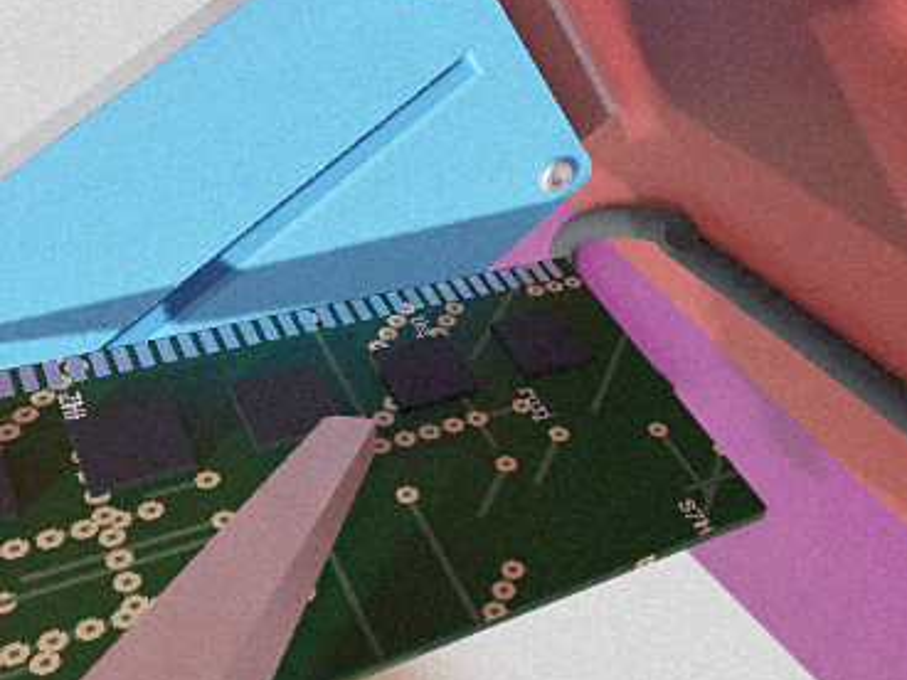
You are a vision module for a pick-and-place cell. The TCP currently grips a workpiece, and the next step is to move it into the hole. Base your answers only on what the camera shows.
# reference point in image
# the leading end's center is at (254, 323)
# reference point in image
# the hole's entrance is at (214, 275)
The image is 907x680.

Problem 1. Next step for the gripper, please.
Tilt the workpiece's tail end 8° right and 3° toward the camera, pivoting on its leading end. Twist it 35° counterclockwise, as seen from its tail end. Then guide it straight in.
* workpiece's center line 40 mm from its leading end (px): (399, 605)
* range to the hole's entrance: 15.4 cm
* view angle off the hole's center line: 38°
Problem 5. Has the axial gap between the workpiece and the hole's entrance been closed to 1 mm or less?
no
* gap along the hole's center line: 11.3 mm
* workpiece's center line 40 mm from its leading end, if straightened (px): (447, 551)
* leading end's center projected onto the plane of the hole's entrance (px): (212, 273)
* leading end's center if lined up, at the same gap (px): (257, 325)
